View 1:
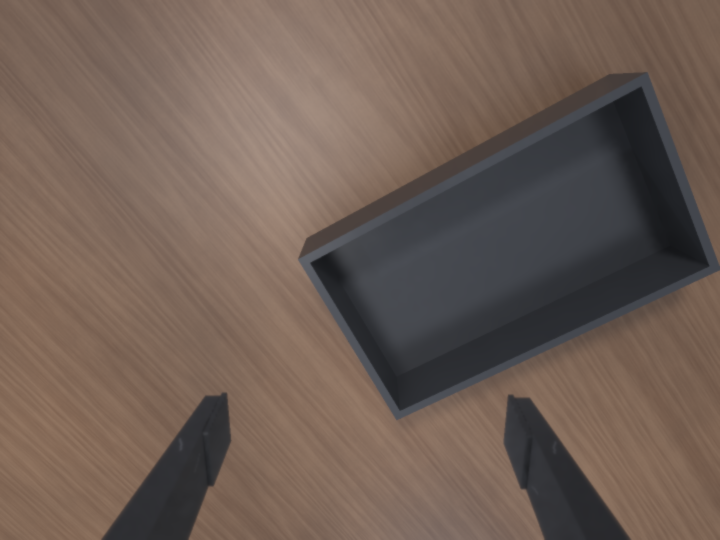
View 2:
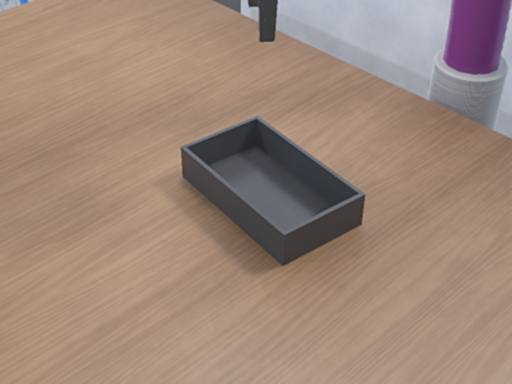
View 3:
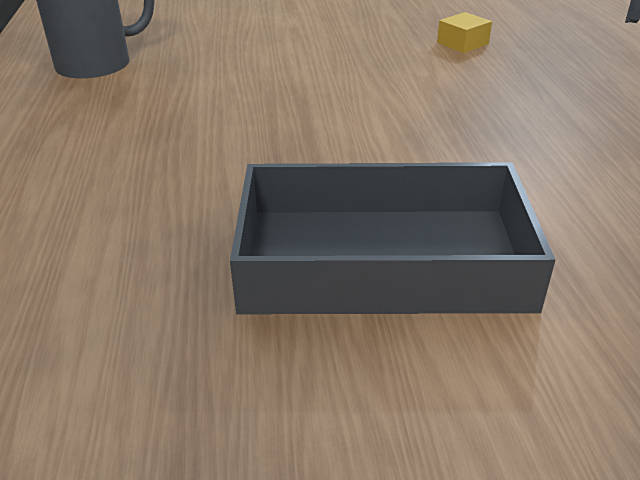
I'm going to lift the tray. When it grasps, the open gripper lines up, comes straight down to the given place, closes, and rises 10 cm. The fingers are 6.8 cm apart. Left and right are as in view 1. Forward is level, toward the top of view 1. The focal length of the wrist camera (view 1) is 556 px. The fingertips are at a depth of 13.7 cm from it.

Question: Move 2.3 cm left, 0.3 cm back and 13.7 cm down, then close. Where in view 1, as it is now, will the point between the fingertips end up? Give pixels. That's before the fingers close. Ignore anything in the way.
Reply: [320, 262]

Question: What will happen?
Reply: It's held firmly, and lifts cleanly.

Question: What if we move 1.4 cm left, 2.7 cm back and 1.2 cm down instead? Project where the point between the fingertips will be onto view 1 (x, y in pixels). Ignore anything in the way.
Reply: [317, 474]

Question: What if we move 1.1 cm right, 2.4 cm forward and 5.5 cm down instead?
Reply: [402, 260]

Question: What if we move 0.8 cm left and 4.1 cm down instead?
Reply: [342, 343]

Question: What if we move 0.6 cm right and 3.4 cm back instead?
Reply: [390, 529]

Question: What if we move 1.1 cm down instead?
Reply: [367, 394]

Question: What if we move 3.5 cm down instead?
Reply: [367, 352]

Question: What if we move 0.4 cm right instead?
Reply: [383, 417]

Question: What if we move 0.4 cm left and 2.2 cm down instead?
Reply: [354, 373]
